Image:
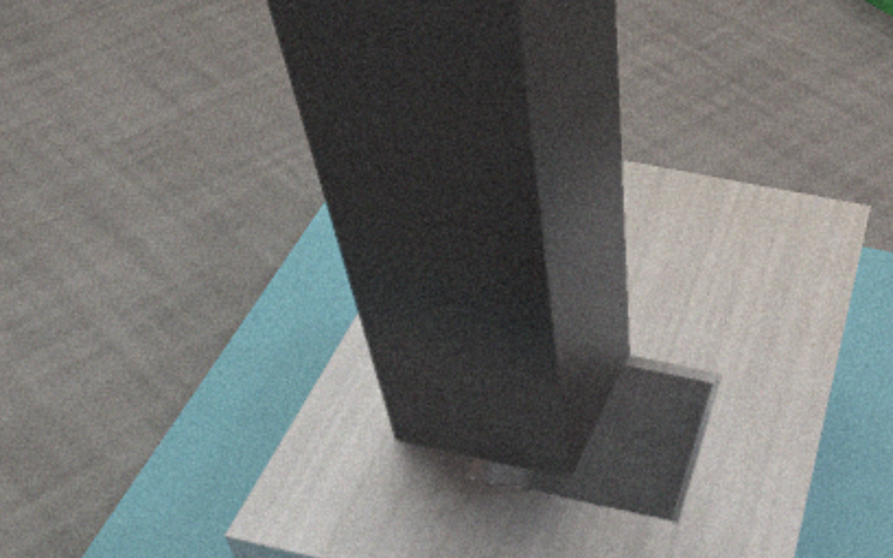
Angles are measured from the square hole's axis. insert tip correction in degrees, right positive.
-4
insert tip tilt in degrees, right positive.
4
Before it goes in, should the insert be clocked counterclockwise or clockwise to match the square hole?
counterclockwise
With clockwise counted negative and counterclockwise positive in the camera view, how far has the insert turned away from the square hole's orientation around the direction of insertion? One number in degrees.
-4°
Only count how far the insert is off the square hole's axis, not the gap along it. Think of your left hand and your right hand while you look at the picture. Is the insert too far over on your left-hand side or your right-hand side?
It's too far over on the left-hand side.
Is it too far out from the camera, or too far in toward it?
Too far out from the camera, 4.0 mm.
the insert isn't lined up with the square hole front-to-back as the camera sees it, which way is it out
back, away from the camera
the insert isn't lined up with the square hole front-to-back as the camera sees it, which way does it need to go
forward, toward the camera
